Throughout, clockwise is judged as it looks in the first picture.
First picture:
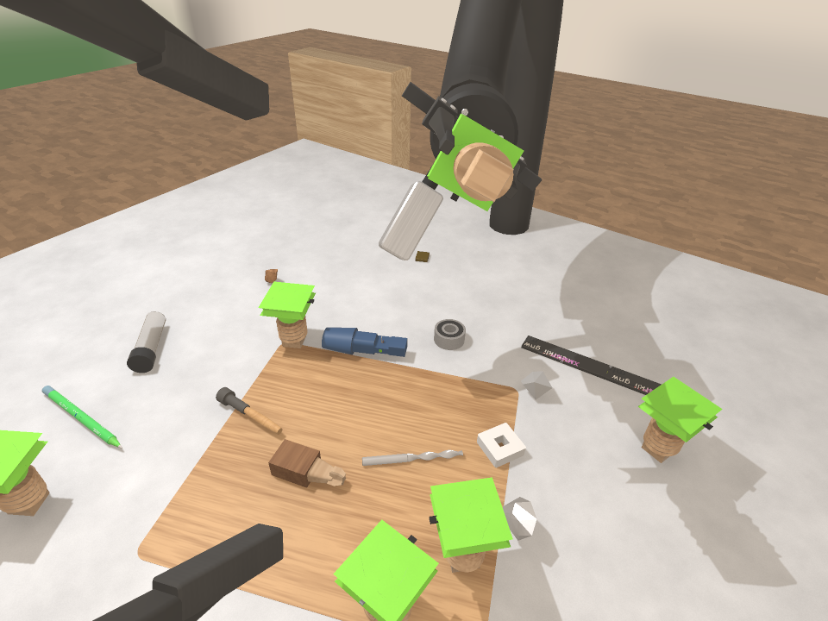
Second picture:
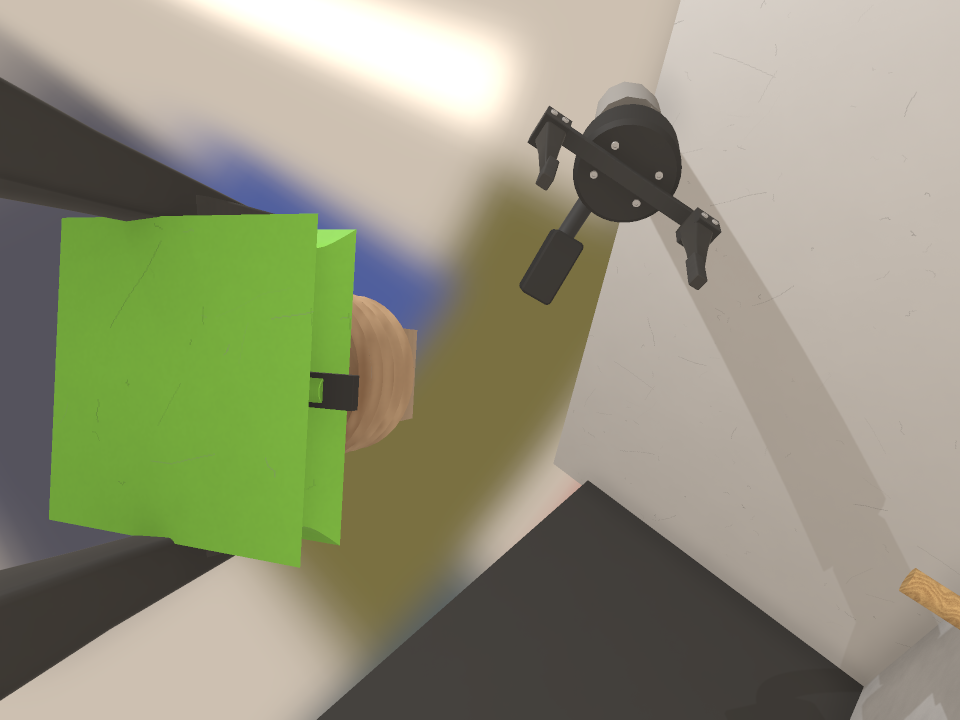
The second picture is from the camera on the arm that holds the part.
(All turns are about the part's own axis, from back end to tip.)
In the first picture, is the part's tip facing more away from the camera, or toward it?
toward

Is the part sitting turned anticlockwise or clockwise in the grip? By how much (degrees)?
anticlockwise, 5.5°

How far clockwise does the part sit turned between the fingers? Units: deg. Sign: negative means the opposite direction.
-5.5
